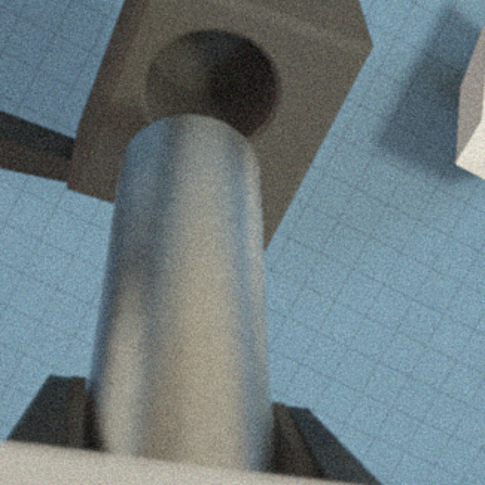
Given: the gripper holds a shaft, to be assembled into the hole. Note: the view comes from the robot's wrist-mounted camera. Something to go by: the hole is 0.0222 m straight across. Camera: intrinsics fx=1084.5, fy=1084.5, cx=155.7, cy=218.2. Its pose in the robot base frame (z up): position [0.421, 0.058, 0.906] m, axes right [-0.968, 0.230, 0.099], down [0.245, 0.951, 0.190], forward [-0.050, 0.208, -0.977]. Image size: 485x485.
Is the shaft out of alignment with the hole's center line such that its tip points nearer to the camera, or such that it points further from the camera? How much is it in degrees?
Further, 1°
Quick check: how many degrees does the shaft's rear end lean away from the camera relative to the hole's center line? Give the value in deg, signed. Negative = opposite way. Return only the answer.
-1
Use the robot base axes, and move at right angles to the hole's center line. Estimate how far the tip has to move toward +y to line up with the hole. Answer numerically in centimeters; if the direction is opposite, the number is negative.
-0.36
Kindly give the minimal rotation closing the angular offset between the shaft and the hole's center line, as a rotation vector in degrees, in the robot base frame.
[-1, -1, 1]
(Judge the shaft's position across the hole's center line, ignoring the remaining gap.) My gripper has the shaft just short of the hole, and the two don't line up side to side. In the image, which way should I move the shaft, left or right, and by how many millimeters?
Right, 3.6 mm
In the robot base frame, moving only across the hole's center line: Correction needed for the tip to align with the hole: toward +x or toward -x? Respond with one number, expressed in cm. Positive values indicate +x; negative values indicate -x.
-0.41
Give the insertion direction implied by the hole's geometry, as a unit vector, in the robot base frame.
[-0.21, -0.37, -0.91]
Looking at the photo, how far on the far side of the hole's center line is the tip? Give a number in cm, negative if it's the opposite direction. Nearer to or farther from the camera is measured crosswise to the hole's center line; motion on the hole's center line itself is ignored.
0.48
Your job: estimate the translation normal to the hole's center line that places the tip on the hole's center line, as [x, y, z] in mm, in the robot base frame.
[-4.1, -3.6, 2.4]
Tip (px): (189, 176)
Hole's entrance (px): (210, 93)
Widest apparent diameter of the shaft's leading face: 140 px
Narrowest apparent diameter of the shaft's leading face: 118 px
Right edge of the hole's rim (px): (277, 92)
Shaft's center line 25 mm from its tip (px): (184, 274)
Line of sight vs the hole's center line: 28°
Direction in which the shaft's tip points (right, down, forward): [0.05, -0.57, 0.82]
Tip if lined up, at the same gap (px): (212, 149)
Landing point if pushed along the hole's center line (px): (189, 118)
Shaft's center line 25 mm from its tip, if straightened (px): (188, 275)
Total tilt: 1°
